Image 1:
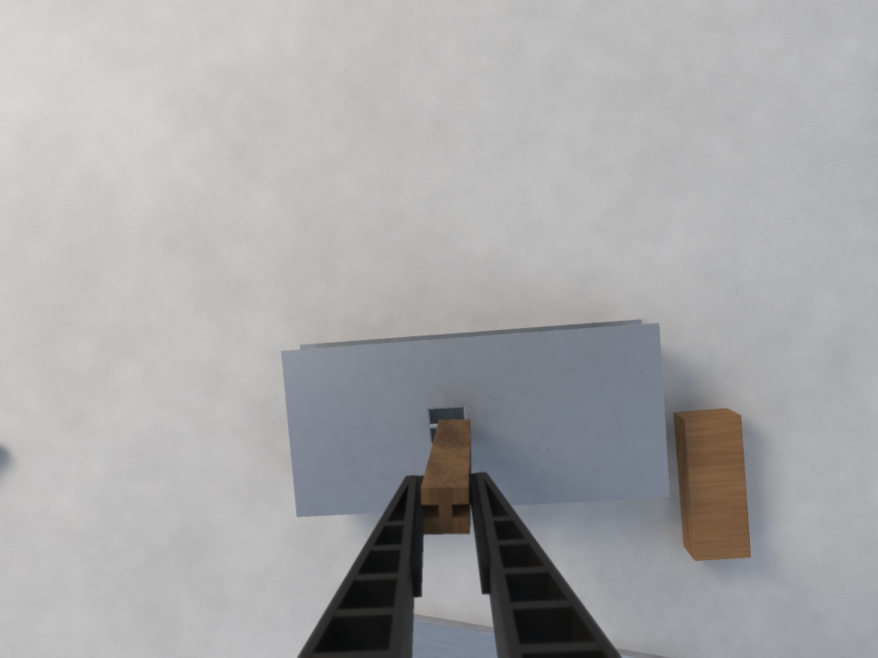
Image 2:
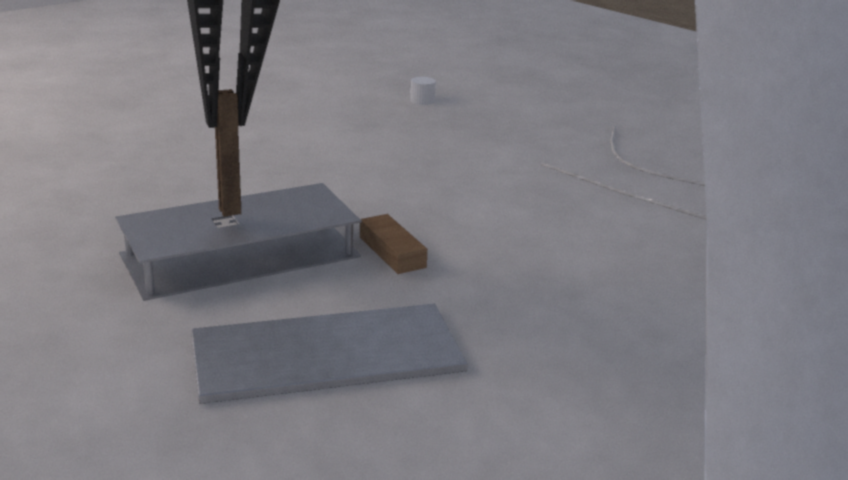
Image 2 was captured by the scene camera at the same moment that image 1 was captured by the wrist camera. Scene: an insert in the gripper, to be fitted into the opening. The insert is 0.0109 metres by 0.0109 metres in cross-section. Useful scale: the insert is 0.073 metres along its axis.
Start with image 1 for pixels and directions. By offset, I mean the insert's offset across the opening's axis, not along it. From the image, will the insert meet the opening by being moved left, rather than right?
Yes
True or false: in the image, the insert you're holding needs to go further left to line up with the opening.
True
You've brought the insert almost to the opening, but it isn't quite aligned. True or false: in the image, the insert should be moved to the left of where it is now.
True
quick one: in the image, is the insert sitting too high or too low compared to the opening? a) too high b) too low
b
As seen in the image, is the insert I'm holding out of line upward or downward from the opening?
downward
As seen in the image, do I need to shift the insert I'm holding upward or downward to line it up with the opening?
upward
